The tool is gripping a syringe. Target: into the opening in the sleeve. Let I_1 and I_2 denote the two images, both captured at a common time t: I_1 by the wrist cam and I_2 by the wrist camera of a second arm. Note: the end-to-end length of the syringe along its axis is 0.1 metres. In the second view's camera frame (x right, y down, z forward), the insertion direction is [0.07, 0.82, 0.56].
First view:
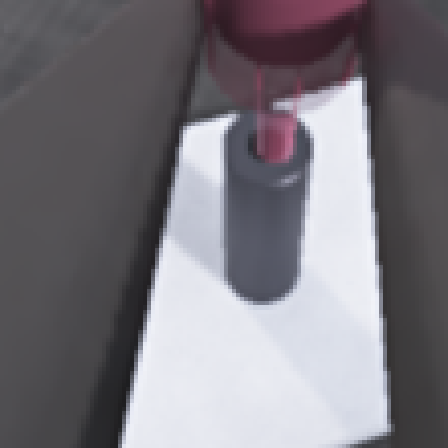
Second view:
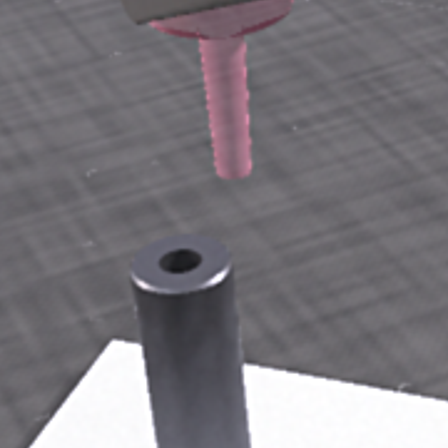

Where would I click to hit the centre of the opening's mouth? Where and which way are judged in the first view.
(267, 144)
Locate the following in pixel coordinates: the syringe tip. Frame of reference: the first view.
(275, 149)
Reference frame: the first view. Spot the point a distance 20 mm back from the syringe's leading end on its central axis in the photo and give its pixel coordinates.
(279, 69)
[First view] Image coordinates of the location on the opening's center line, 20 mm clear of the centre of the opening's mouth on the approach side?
(270, 73)
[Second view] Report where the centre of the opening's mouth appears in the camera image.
(180, 261)
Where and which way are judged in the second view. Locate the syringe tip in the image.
(233, 170)
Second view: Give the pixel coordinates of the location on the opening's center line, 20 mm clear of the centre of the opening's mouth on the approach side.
(164, 139)
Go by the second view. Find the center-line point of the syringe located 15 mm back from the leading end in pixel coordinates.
(224, 68)
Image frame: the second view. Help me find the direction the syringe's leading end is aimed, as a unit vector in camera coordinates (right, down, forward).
[0.07, 0.82, 0.56]
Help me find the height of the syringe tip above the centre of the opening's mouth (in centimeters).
1.88
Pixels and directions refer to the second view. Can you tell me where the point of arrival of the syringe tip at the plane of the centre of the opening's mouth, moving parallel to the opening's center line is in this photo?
(245, 286)
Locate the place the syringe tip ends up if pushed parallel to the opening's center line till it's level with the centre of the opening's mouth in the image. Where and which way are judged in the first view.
(271, 212)
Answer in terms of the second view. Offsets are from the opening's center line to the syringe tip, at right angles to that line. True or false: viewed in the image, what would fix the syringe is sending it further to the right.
False
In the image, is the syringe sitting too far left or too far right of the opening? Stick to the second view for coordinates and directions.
Right
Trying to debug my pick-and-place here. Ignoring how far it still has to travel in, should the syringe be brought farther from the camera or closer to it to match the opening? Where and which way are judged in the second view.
Farther
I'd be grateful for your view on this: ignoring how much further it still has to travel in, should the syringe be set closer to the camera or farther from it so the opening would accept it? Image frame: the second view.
farther
